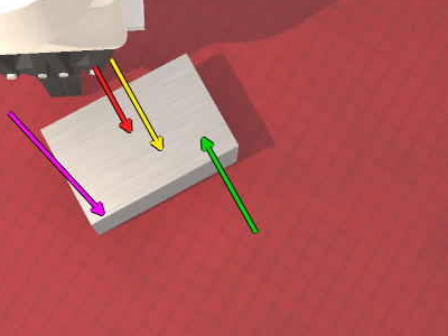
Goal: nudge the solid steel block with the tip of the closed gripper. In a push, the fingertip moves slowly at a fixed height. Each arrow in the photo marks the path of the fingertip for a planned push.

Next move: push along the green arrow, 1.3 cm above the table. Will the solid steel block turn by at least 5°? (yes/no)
yes

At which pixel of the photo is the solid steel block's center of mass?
(141, 146)

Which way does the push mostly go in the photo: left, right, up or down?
up

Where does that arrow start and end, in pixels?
From (255, 231) to (203, 139)
